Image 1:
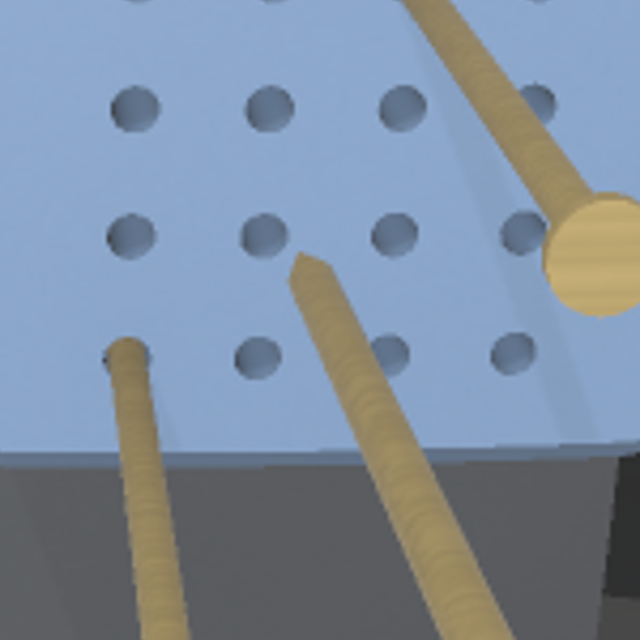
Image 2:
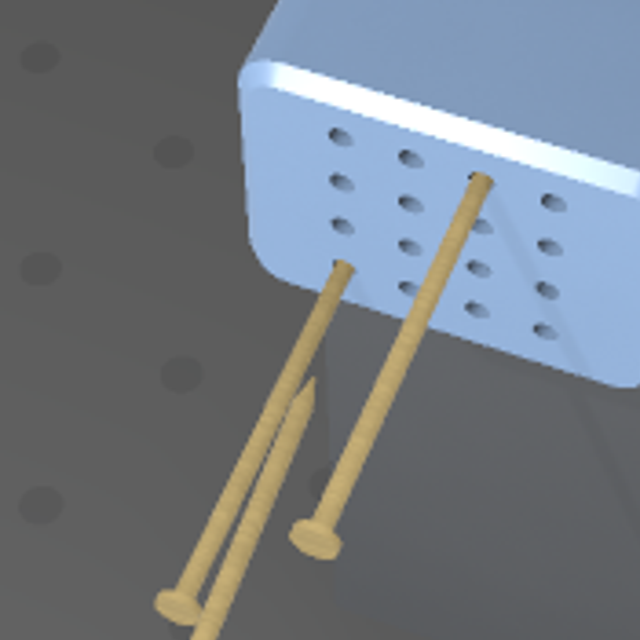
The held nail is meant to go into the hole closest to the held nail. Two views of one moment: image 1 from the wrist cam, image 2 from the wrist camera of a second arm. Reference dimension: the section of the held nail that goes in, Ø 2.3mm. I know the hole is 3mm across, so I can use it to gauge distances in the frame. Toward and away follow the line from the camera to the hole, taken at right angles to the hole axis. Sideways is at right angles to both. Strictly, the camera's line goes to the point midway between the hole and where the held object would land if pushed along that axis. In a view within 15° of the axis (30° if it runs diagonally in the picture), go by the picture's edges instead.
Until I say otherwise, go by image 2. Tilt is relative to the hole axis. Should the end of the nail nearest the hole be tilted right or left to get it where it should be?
right
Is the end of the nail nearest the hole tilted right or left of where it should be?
left
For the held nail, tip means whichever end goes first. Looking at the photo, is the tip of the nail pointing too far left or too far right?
It's pointing too far left.
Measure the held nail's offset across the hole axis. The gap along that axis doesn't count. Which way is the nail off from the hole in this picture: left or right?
left
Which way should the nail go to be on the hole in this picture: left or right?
right
